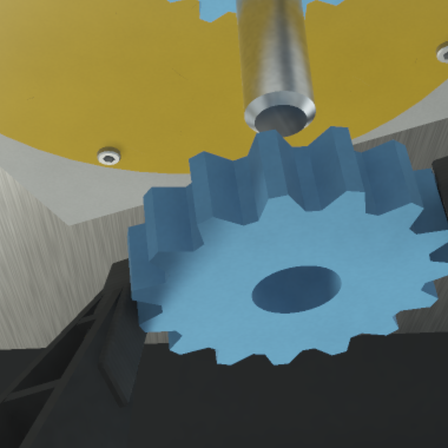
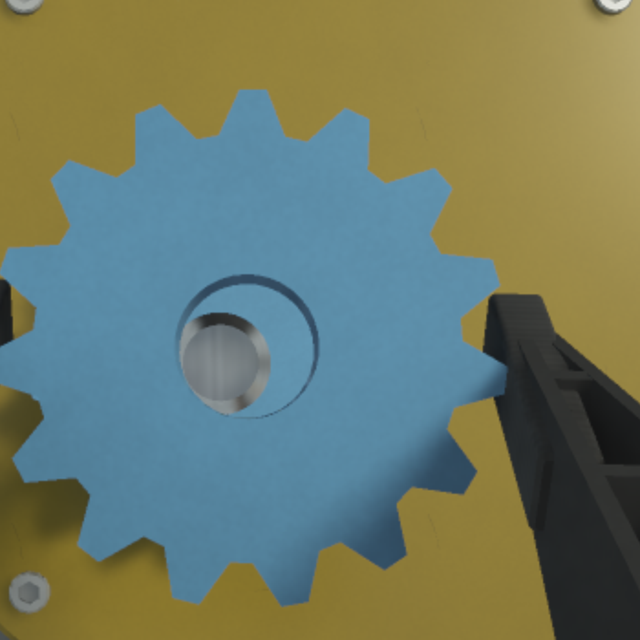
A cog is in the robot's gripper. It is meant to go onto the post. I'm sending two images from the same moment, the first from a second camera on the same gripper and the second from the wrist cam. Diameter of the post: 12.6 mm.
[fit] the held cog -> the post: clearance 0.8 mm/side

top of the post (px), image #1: [280, 121]
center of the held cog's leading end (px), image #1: [285, 229]
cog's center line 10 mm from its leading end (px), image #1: [295, 281]
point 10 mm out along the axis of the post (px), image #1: [285, 168]
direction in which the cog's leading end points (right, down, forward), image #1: [-0.14, -0.82, 0.55]
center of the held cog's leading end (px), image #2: [246, 350]
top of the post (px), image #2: [220, 362]
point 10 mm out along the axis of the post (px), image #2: [226, 358]
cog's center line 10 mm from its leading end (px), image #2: [246, 347]
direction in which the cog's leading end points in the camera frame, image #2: [0.03, 0.06, 1.00]
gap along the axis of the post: 22 mm
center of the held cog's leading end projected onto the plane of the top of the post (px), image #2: [230, 361]
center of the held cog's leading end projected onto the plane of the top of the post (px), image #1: [274, 123]
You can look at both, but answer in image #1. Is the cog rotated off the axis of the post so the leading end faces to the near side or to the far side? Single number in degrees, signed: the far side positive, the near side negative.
+2.6
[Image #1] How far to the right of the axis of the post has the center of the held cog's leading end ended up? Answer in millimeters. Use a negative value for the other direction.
-1
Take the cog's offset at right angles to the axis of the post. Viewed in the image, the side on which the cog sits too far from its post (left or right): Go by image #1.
Left
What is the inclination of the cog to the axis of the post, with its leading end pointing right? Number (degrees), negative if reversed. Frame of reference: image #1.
-4.5
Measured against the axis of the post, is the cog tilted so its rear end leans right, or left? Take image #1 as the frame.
right
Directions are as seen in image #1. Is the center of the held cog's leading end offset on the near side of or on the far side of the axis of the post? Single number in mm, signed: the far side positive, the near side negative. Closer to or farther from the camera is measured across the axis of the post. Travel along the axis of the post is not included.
0
